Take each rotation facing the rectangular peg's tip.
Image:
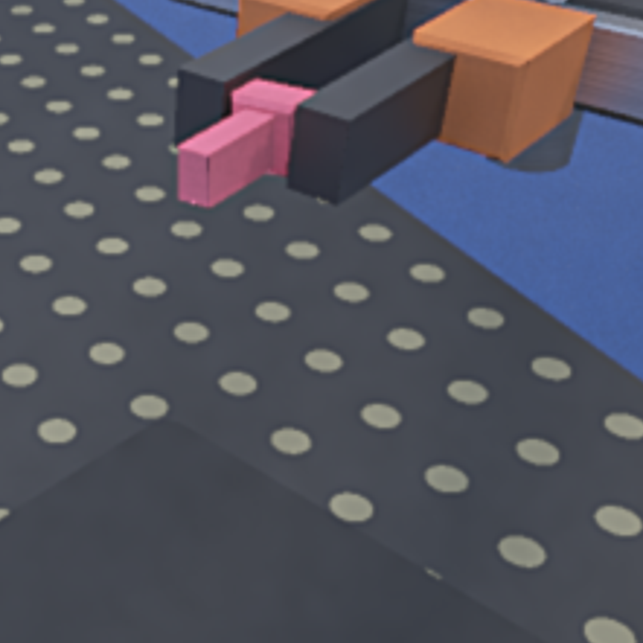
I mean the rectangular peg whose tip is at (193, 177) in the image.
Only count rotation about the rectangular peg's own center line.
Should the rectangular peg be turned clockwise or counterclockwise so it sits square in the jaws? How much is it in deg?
Clockwise, 5°
